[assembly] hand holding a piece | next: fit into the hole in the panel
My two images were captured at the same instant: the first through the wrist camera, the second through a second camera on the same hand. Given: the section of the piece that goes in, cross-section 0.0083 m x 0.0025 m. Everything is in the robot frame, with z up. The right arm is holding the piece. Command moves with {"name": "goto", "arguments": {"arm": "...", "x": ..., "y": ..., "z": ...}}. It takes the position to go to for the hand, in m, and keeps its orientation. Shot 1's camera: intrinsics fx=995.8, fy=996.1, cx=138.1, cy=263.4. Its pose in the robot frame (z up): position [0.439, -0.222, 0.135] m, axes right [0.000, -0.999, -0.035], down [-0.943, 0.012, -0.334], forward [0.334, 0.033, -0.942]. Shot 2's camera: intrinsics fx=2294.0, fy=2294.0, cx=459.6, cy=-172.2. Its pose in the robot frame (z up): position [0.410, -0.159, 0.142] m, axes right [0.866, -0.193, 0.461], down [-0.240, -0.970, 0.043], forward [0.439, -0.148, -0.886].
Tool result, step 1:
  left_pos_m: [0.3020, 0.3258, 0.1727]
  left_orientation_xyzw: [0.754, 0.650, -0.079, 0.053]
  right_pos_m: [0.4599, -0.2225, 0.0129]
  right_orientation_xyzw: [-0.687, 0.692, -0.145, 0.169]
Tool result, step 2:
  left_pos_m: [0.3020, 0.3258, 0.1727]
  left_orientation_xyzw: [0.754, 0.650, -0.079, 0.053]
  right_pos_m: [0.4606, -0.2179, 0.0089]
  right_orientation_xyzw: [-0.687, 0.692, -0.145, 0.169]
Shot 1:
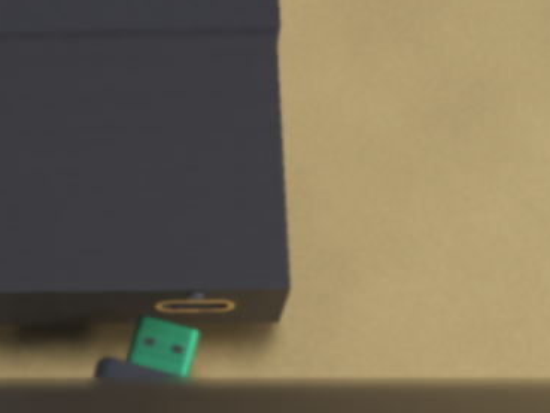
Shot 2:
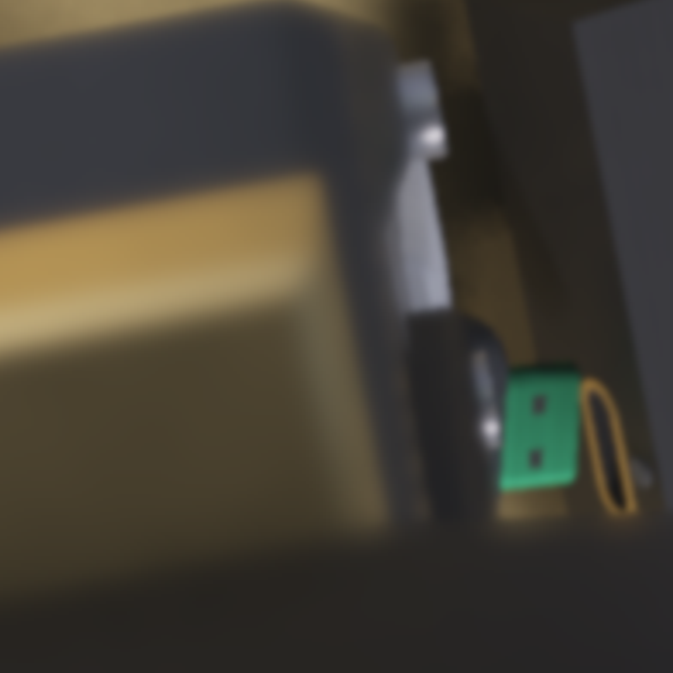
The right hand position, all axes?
[0.4606, -0.2179, 0.0089]

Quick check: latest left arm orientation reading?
[0.754, 0.650, -0.079, 0.053]
